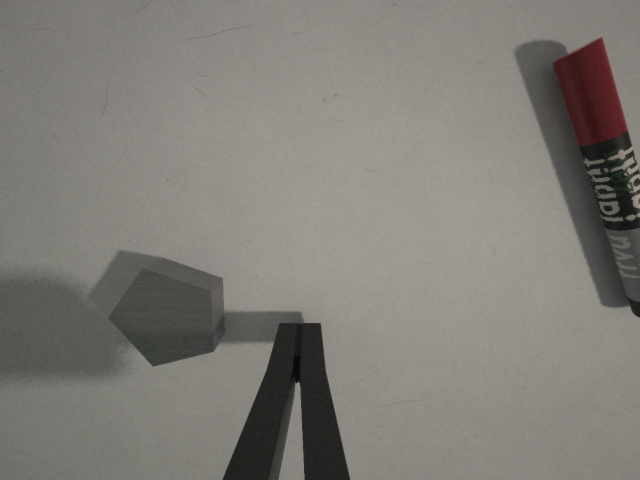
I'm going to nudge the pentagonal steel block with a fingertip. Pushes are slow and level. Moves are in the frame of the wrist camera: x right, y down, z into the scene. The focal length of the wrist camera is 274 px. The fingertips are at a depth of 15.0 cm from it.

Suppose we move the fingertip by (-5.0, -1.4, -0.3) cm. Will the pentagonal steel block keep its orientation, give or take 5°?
Yes

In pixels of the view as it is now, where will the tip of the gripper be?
(206, 312)

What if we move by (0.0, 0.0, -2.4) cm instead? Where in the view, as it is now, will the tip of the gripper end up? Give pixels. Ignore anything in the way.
(297, 354)
